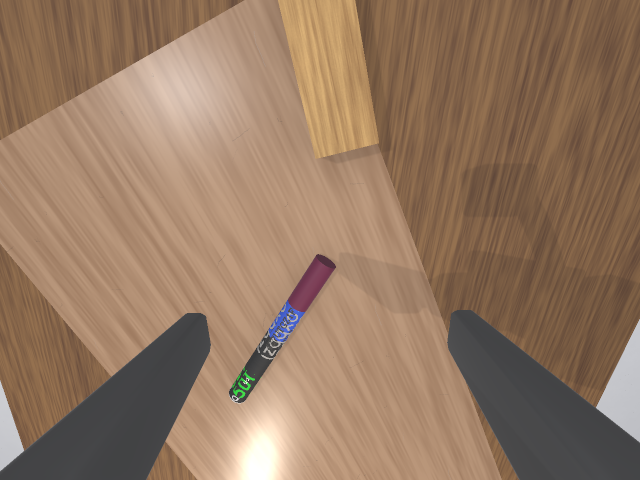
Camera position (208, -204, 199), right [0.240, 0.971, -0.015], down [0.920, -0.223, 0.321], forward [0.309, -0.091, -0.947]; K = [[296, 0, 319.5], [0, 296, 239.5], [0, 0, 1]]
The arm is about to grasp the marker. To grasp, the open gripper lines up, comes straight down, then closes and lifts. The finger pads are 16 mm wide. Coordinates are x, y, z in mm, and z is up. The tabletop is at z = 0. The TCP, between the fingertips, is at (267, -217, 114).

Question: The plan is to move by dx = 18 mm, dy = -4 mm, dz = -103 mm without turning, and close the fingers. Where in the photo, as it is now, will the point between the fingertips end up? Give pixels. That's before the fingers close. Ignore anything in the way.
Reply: (325, 260)

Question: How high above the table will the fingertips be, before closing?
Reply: 10 mm

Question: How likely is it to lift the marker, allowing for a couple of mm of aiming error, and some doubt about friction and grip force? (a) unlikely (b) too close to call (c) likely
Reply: a

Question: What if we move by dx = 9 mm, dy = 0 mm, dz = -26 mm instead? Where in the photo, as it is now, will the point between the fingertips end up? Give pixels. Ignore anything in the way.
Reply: (331, 310)
